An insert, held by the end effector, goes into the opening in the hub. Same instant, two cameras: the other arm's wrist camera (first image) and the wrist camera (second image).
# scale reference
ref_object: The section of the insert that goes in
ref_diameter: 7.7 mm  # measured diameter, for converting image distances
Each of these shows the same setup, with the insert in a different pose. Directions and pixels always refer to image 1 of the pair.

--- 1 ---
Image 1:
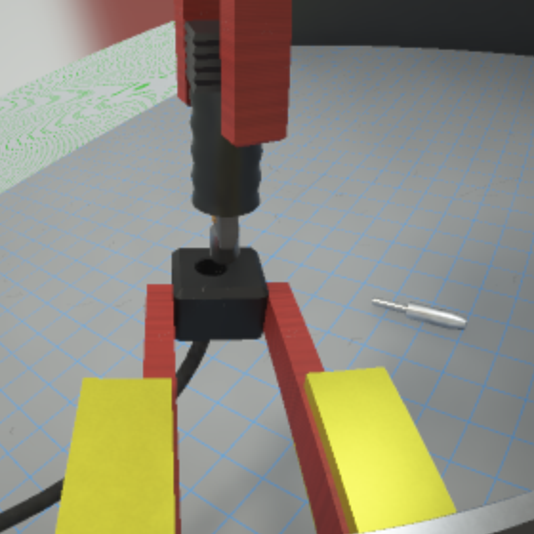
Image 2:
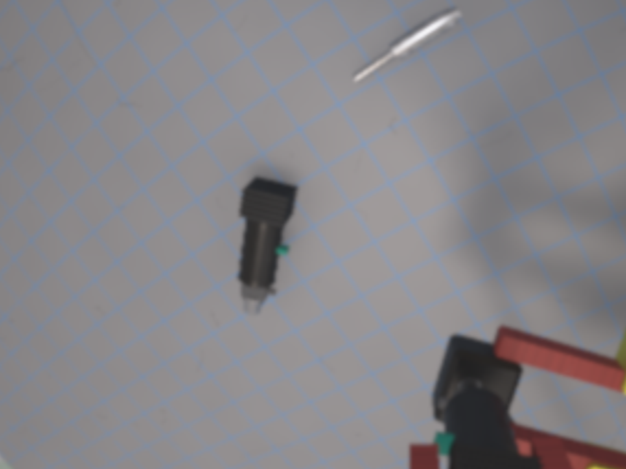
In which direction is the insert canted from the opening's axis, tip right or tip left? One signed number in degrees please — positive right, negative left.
2
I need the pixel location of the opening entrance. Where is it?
x=211, y=266
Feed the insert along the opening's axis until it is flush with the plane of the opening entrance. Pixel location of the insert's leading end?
x=224, y=258

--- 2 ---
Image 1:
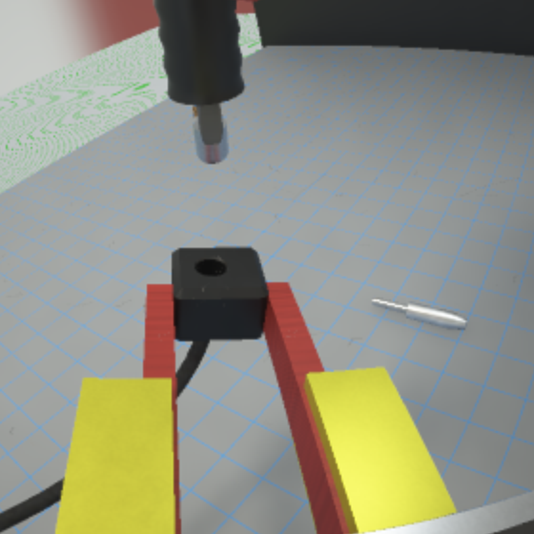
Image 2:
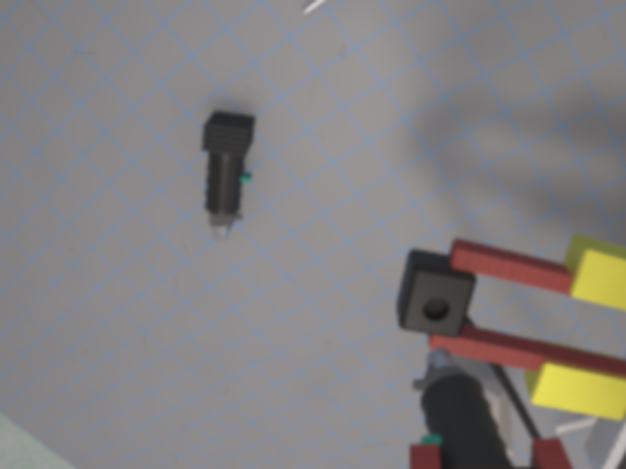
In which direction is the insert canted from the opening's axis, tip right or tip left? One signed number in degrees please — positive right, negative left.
7
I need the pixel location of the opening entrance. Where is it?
x=211, y=266
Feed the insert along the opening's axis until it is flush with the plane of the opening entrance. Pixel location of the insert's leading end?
x=208, y=259

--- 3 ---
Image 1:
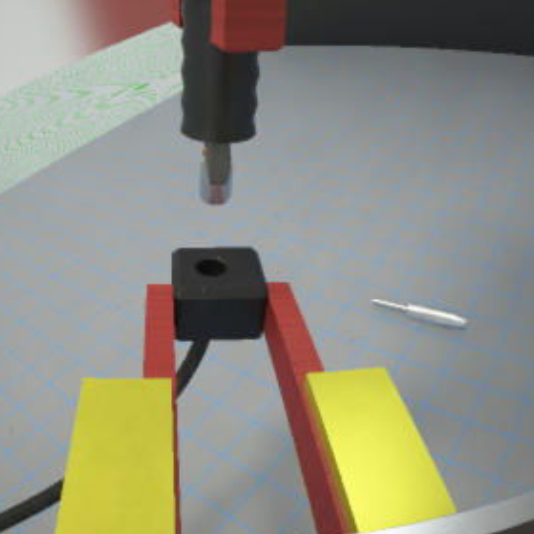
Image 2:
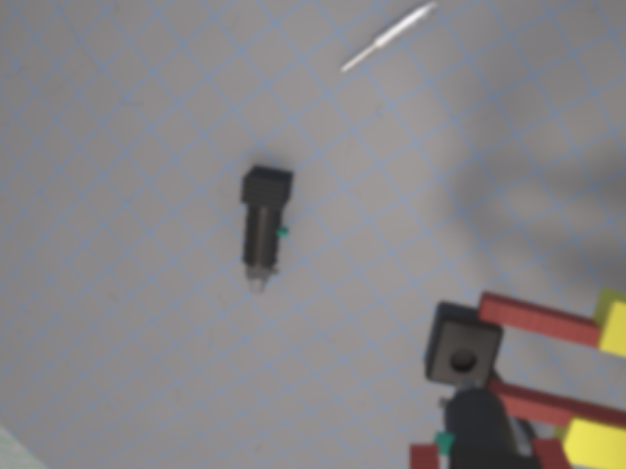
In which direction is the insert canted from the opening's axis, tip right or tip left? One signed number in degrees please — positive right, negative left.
0
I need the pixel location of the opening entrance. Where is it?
x=211, y=266
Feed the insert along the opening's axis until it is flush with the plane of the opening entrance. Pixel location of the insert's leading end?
x=211, y=266

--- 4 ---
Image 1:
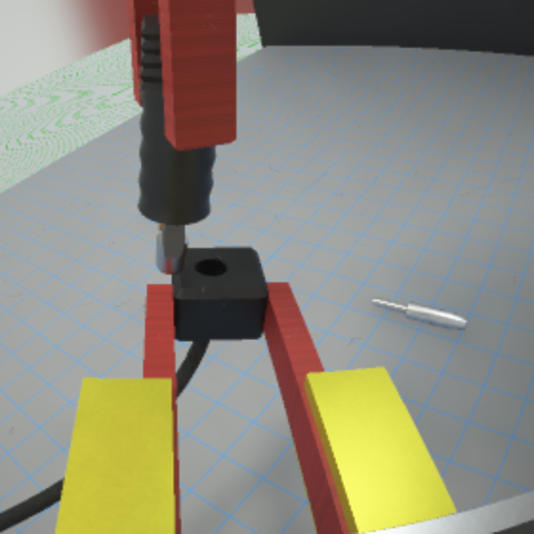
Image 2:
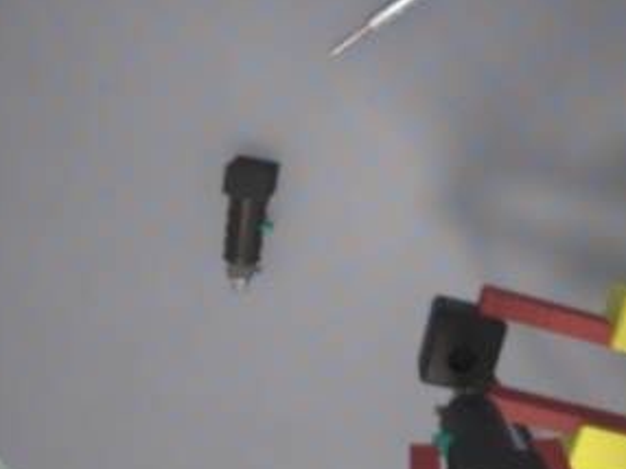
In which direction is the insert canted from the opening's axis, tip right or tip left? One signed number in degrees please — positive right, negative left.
-3
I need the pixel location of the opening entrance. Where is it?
x=211, y=266
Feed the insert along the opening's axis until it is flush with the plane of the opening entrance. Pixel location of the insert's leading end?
x=170, y=273

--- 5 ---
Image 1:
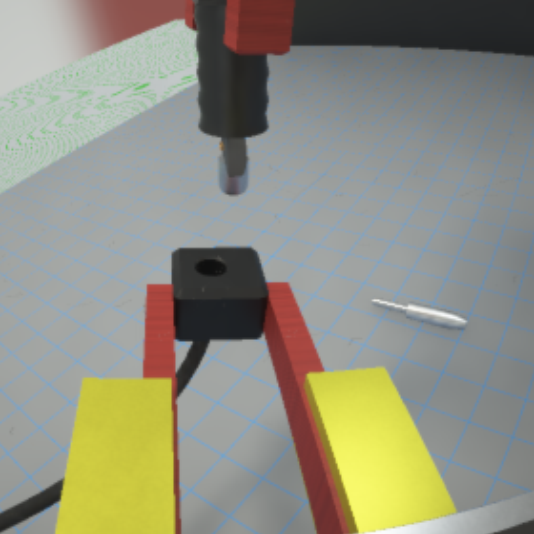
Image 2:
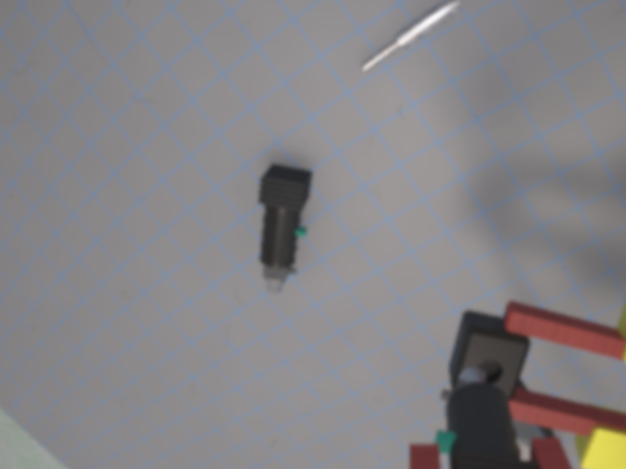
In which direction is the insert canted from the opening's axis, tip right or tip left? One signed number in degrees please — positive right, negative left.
3
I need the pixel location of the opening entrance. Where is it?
x=211, y=266
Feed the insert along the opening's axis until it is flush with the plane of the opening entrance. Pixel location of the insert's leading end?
x=229, y=247

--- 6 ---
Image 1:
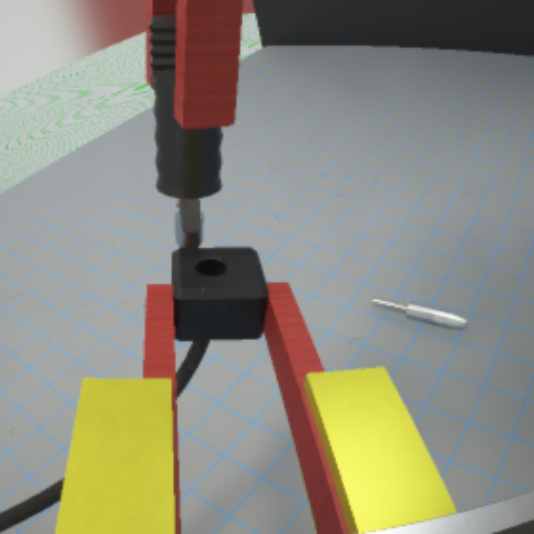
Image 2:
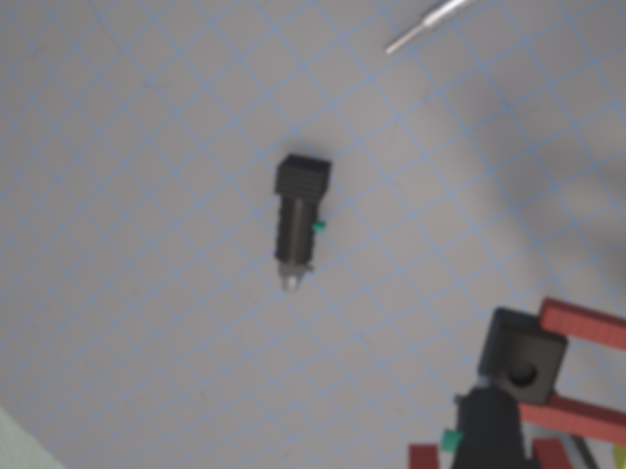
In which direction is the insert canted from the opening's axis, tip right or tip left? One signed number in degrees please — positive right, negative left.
2
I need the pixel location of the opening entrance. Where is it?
x=211, y=266
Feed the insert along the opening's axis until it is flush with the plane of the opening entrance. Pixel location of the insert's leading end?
x=189, y=246
